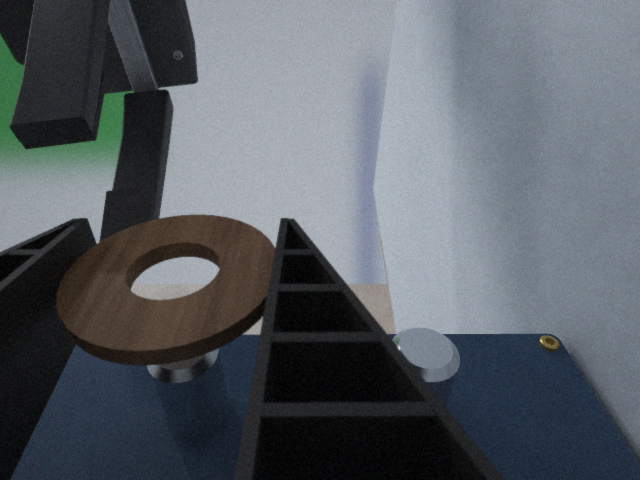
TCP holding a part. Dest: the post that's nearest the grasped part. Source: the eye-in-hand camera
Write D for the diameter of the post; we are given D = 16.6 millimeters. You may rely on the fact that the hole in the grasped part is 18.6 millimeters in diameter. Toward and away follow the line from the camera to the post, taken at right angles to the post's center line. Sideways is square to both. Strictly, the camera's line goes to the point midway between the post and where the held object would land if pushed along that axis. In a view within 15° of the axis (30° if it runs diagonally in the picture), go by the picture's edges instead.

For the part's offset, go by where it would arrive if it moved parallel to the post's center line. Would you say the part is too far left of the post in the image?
No

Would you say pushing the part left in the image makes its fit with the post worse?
No
